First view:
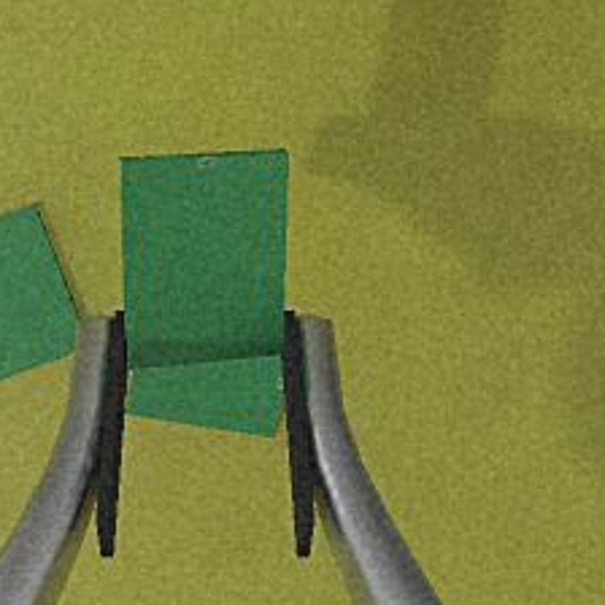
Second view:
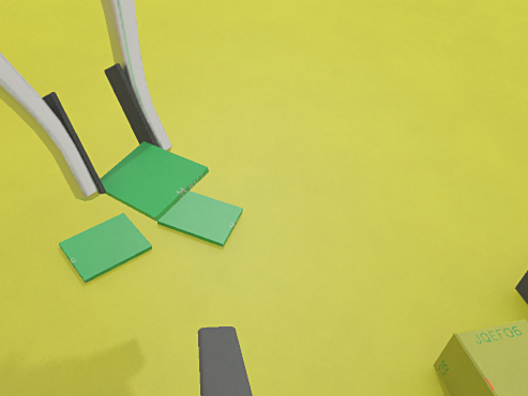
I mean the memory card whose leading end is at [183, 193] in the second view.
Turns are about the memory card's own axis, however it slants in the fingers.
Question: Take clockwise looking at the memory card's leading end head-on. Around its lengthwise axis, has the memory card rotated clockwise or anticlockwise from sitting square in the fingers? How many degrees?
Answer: Anticlockwise, 12 degrees
